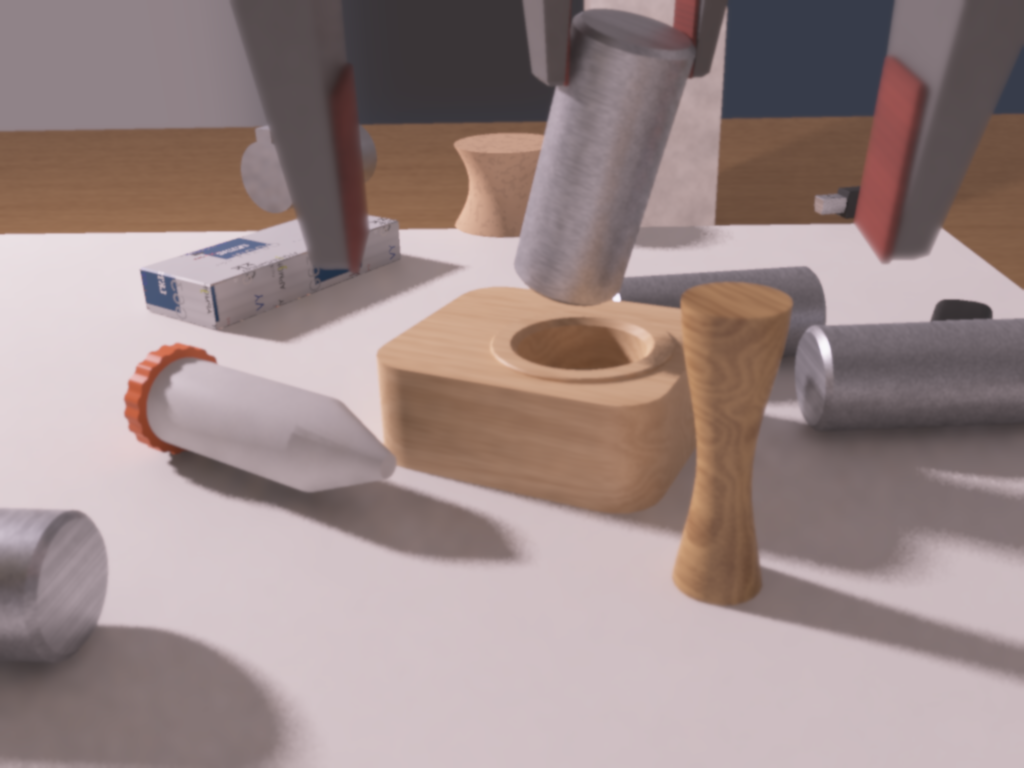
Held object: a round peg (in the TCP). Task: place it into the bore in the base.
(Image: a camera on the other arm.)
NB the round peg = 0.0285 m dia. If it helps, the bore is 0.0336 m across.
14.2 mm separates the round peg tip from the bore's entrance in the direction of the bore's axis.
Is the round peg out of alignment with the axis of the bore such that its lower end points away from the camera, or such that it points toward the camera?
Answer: Away
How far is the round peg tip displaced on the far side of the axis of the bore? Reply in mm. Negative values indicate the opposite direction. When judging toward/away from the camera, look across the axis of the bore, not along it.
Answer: 8.3
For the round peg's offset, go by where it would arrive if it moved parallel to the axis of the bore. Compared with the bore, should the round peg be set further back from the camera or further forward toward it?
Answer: Further forward
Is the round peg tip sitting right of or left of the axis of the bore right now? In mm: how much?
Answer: 4.1 mm left
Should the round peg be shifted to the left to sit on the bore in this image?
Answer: No
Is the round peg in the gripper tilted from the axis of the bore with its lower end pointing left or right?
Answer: Left
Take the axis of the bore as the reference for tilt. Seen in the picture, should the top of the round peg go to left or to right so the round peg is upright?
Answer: left
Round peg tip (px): (565, 279)
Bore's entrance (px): (581, 341)
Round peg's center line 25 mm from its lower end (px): (590, 192)
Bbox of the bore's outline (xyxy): [517, 319, 647, 367]
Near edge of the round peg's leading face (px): (563, 303)
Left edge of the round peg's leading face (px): (518, 269)
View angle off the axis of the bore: 68°
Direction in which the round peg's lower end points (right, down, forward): [-0.21, 0.79, 0.57]
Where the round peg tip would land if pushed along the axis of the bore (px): (566, 330)
